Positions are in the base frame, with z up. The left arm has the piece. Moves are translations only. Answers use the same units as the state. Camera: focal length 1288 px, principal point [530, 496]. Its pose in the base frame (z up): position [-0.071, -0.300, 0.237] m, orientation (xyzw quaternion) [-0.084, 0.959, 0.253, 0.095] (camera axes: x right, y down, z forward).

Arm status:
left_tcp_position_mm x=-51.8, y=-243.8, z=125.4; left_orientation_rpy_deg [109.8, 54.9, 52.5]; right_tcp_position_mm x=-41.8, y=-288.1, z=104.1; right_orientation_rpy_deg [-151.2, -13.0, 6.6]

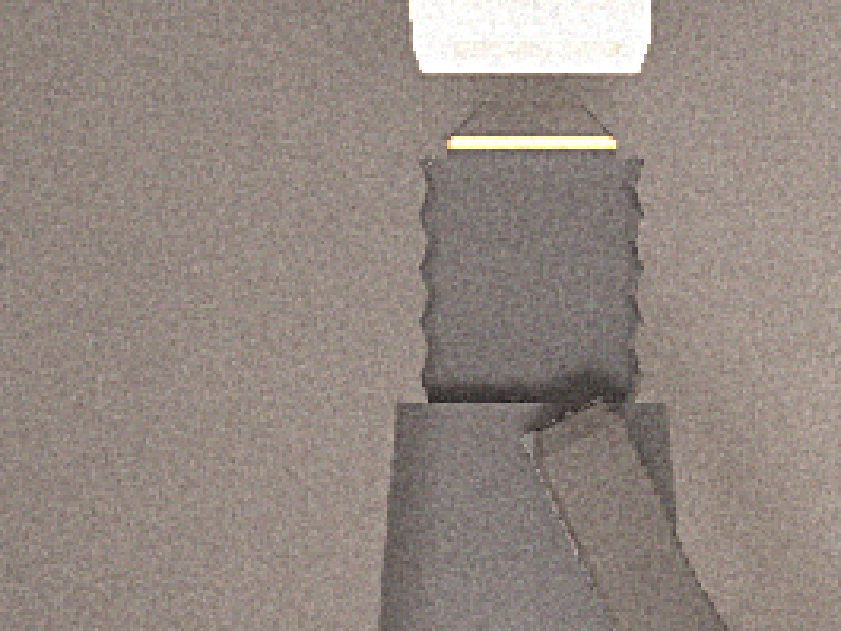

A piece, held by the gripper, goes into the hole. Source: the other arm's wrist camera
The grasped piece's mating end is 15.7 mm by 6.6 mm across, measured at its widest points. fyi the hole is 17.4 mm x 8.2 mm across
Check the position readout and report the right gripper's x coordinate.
-41.8
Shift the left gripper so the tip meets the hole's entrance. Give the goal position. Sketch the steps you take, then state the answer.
Now at x=-51.8, y=-243.8, z=125.4
Move by x=1.1, y=-4.4, z=-2.0
x: -51.8 + 1.1 = -50.7
y: -243.8 - 4.4 = -248.2
z: 125.4 - 2.0 = 123.4
So: x=-50.7, y=-248.2, z=123.4
